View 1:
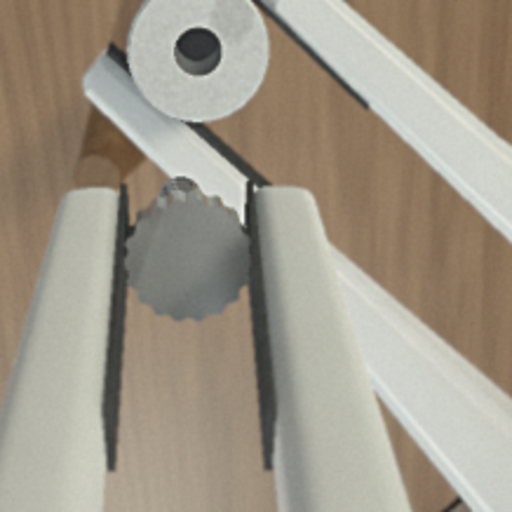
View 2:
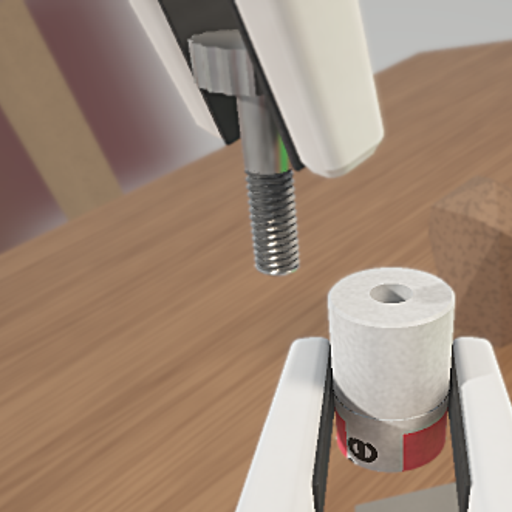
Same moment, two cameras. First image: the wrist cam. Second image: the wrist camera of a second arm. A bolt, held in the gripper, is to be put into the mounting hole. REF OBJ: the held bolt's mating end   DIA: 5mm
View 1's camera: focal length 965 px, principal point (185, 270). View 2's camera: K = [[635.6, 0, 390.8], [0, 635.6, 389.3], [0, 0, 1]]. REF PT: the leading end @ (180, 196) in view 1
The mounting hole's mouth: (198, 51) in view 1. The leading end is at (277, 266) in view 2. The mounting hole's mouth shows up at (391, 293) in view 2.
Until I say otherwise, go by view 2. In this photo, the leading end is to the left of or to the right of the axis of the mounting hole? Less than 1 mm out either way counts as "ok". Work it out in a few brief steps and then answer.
Leading end at (277, 266), mounting hole at (391, 293)
Gap along the axis ≈ 7.7 mm
Pushed straight in, it lands at (284, 326)
Its miss has a component of 108.2 px left
Scale that way ≈ 8.12 px/mm
Offset = 108.2 / 8.12 = 13.3 mm
Final answer: left
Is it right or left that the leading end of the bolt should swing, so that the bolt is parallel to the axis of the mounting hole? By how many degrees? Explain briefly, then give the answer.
Leading end at (277, 266)
10 mm back along its center line: (269, 176)
If it were straight, that would be at (267, 175)
The difference has a component of 2.3 px right
At about 9.94 px/mm, that's 2.3 / 9.94 = 0.2 mm
Its rear end leans asin(0.2 / 10) = 1° that way, so its leading end points left
Final answer: right, 1°
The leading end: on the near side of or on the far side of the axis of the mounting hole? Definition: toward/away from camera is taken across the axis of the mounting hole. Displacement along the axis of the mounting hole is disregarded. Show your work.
Leading end at (277, 266), mounting hole at (391, 293)
Gap along the axis ≈ 7.7 mm
Pushed straight in, it lands at (284, 326)
Its miss has a component of 28.9 px to the near side
Scale that way ≈ 3.86 px/mm
Offset = 28.9 / 3.86 = 7.5 mm
Final answer: near side
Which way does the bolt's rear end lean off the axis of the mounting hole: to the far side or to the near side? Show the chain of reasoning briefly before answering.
Leading end at (277, 266)
10 mm back along its center line: (269, 176)
If it were straight, that would be at (267, 175)
The difference has a component of 0.9 px to the near side
At about 3.09 px/mm, that's 0.9 / 3.09 = 0.3 mm
Its rear end leans asin(0.3 / 10) = 2° that way, so its leading end points to the far side
Final answer: near side
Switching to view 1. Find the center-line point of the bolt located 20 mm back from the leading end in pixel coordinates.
(187, 253)
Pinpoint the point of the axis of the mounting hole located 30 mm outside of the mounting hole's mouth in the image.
(203, 96)
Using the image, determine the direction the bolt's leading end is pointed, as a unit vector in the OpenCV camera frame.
[-0.04, -0.34, 0.94]
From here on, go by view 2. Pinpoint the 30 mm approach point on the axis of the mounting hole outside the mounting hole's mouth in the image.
(391, 26)
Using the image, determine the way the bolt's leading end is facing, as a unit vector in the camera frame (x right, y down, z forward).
[-0.03, 0.80, 0.60]
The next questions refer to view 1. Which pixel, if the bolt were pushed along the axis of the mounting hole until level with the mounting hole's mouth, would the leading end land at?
(180, 179)
